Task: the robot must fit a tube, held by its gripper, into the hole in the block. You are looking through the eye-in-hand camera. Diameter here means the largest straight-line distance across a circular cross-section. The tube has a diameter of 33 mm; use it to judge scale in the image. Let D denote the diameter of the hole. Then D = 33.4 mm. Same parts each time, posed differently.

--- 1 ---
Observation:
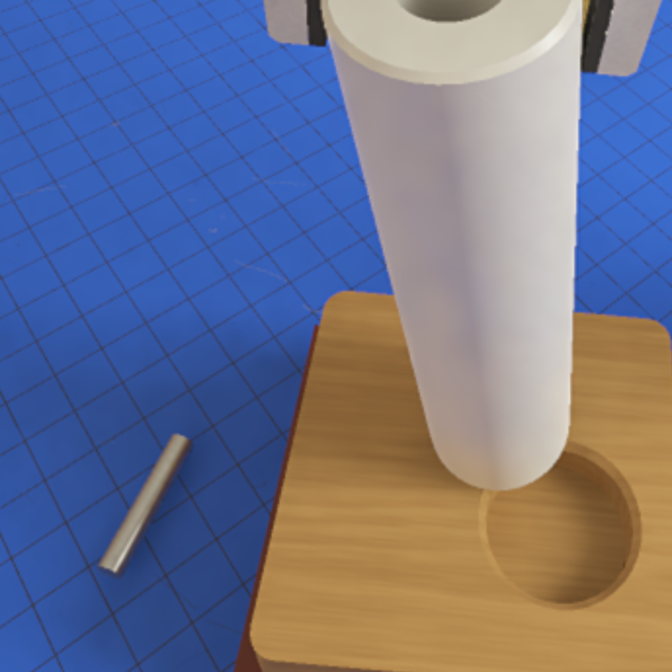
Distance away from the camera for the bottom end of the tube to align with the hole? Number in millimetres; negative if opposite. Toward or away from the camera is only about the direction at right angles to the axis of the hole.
-17.4
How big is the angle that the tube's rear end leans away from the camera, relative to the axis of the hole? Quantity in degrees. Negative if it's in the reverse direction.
-5
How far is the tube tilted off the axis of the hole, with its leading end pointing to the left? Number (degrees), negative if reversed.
-5
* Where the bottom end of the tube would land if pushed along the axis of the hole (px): (497, 427)
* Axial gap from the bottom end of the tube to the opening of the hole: 4.8 mm

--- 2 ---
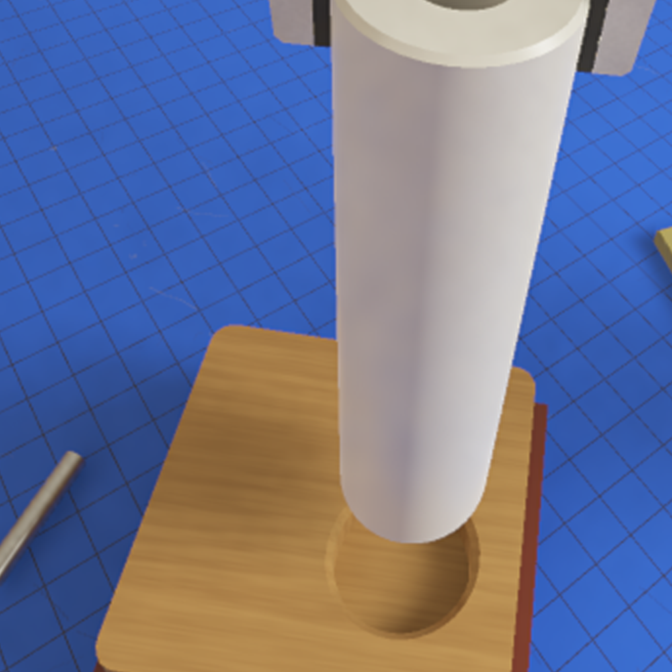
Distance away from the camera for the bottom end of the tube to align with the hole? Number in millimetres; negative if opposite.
-8.6
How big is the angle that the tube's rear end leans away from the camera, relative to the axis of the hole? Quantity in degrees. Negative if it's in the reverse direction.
0
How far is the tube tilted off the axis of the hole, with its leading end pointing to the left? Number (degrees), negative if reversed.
0
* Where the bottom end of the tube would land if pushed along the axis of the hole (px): (409, 517)
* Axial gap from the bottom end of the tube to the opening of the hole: 27.5 mm

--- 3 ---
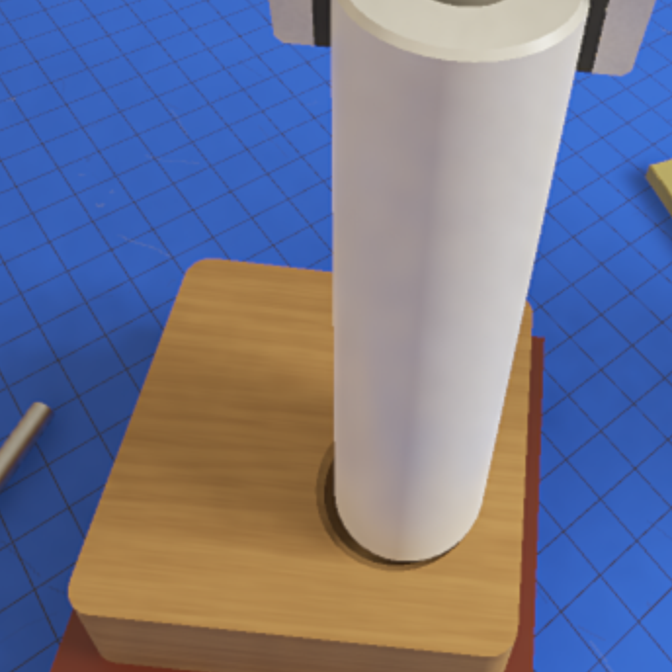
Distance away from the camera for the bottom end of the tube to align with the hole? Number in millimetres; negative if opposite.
0.2
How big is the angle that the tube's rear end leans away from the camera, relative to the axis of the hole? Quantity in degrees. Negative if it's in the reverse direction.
2
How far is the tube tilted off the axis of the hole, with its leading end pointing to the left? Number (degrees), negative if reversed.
0
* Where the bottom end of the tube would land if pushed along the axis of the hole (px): (409, 485)
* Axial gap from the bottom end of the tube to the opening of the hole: 0.7 mm

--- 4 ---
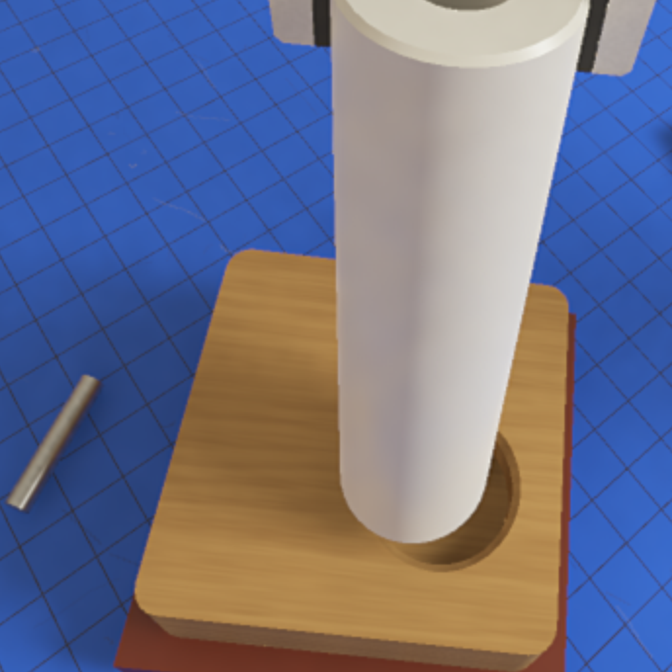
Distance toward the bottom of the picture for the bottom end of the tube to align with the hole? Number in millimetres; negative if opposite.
1.2
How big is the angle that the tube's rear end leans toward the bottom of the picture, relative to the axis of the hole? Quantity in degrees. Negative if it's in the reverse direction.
-9
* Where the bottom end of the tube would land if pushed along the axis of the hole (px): (412, 478)
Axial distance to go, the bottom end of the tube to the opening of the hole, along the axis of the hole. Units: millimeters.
Can't tell exactly when looking along the axis: probably 0 to 23 mm. A side view would help.

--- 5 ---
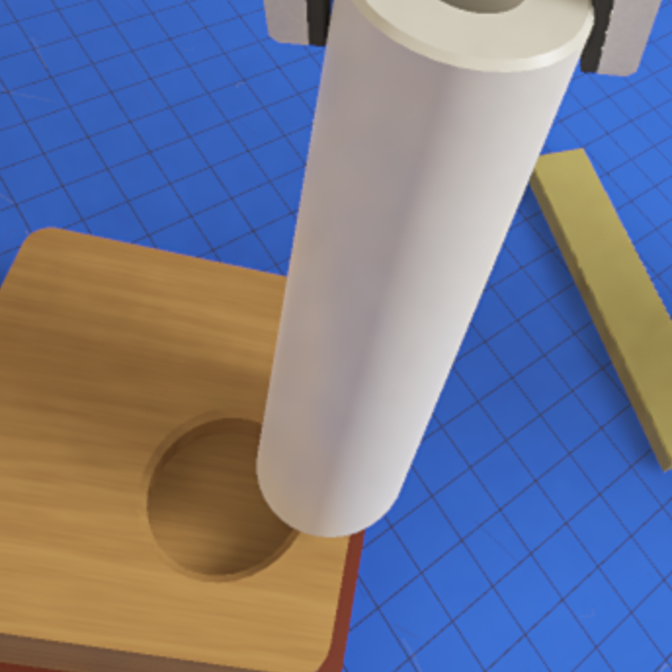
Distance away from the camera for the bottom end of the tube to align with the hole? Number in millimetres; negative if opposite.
-10.0
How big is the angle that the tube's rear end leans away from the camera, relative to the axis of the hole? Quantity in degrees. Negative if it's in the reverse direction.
5
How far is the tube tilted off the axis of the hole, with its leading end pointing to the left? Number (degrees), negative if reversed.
-3
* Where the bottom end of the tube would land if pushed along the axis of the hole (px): (328, 469)
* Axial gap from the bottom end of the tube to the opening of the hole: 5.8 mm

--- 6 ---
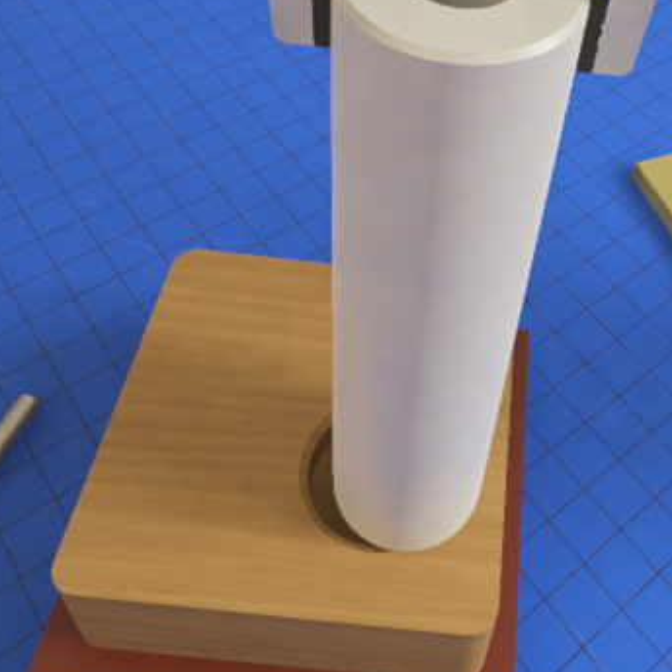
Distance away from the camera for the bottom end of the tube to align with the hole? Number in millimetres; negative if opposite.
1.6
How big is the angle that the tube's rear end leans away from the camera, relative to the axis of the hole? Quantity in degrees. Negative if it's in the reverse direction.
0
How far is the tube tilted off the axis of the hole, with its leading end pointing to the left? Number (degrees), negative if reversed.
1
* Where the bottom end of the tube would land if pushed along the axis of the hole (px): (408, 475)
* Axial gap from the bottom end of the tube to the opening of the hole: 0.3 mm

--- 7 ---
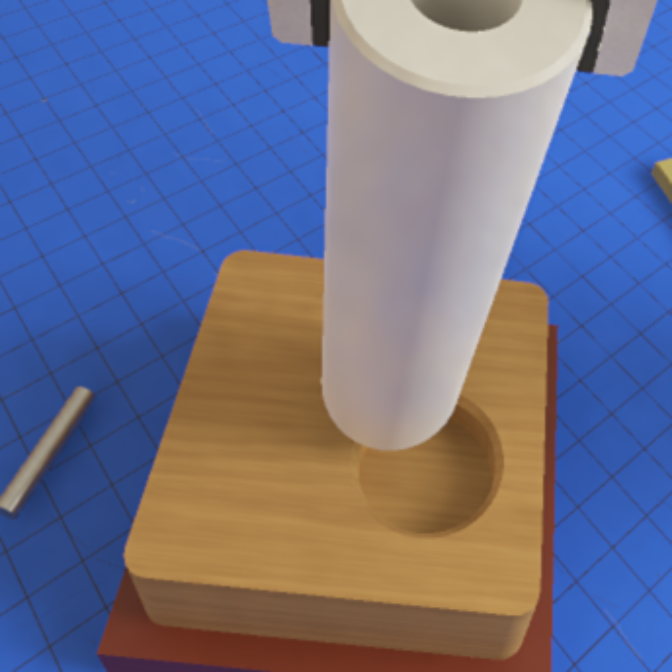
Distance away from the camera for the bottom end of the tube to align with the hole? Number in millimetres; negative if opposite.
-13.2
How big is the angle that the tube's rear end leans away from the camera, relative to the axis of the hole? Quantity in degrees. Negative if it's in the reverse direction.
-9
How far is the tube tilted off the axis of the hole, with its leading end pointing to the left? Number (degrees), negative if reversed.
3
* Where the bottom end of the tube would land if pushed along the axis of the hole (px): (390, 405)
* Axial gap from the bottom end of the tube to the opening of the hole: 12.4 mm
